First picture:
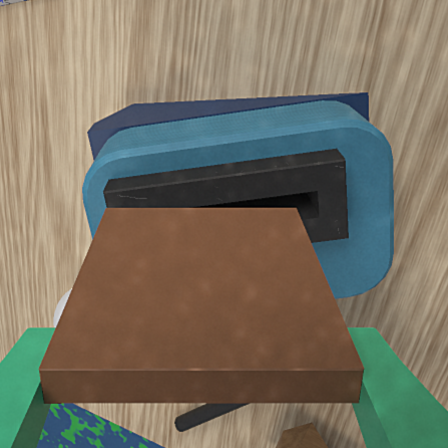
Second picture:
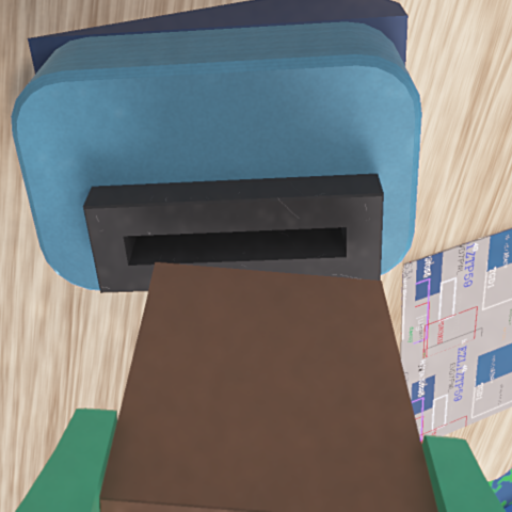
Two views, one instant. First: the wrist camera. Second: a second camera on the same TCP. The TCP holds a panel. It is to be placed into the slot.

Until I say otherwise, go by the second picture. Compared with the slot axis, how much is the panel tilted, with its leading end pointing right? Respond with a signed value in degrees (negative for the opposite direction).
0.1

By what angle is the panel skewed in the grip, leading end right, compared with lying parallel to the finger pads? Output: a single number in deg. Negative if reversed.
0.1

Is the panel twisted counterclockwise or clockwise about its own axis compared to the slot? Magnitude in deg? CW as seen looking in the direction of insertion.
Clockwise, 8.2°

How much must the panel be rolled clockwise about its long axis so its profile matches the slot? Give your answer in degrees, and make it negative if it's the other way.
-8.2

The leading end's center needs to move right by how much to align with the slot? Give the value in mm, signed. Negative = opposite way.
-6

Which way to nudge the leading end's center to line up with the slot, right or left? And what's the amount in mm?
Left, 6 mm

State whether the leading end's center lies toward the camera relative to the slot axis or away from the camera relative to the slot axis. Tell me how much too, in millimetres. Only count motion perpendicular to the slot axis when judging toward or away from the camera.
Away, 3 mm

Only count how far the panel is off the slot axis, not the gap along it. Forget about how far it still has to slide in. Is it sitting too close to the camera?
No

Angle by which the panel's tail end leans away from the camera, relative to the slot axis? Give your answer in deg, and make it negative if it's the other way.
-0.2
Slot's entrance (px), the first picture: (228, 216)
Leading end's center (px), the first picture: (201, 219)
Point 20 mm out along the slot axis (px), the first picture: (233, 258)
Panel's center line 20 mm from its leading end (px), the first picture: (201, 266)
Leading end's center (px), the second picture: (267, 283)
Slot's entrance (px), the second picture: (235, 246)
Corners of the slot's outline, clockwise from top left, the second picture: (122, 236), (346, 227), (346, 257), (128, 265)
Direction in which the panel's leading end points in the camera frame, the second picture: [0.04, -0.48, 0.87]
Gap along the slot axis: 7 mm
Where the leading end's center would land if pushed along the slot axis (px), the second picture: (266, 260)
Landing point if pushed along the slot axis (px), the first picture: (201, 205)

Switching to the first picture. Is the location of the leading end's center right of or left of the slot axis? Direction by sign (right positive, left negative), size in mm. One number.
-6
